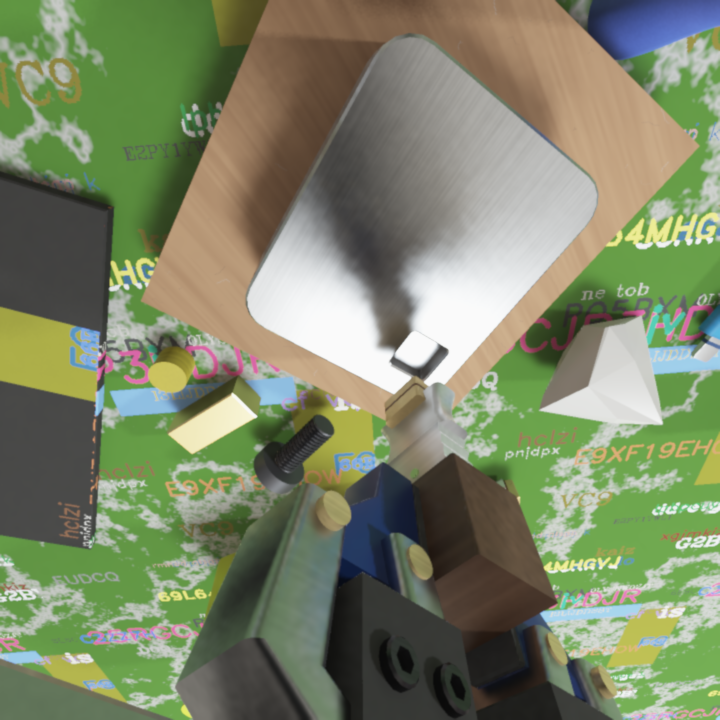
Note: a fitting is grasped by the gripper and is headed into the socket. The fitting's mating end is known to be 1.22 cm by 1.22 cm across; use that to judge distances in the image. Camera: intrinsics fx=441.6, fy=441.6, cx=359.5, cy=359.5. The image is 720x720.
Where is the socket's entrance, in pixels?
(418, 357)
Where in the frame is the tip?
(414, 400)
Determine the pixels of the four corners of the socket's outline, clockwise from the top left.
(414, 331), (449, 351), (422, 382), (388, 363)
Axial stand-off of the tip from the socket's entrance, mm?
14.2 mm
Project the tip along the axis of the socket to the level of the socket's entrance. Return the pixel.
(407, 371)
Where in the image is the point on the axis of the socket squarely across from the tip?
(427, 385)
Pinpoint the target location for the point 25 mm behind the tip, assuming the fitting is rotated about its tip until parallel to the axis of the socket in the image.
(431, 469)
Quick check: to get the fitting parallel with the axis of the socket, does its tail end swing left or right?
right
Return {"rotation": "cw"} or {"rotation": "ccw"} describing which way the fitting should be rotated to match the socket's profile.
{"rotation": "ccw"}
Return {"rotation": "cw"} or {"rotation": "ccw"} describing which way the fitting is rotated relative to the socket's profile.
{"rotation": "cw"}
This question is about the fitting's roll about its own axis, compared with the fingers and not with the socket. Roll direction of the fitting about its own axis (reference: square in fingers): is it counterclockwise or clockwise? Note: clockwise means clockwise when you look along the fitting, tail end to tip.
counterclockwise
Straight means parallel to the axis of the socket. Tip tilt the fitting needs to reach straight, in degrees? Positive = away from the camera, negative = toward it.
-2°
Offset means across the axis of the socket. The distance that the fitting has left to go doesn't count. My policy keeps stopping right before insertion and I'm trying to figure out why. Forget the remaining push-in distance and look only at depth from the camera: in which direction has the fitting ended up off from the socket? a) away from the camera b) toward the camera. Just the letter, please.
a
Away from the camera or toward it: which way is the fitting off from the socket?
away
